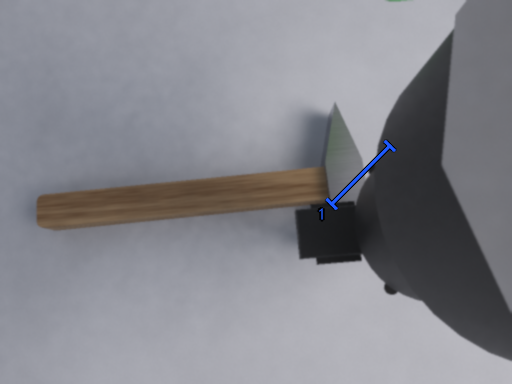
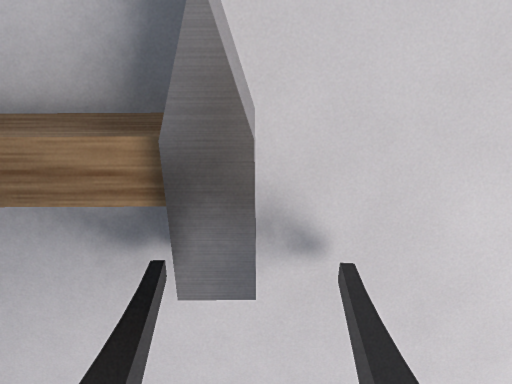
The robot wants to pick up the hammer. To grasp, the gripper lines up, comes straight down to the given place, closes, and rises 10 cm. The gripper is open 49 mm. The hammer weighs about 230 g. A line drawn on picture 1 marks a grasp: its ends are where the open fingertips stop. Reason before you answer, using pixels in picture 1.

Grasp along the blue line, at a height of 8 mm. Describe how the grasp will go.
Open fingertips: (331, 204) and (389, 145)
Way in: a finger hits the hammer at (339, 204).
Answer: A finger hits the hammer on the way in.
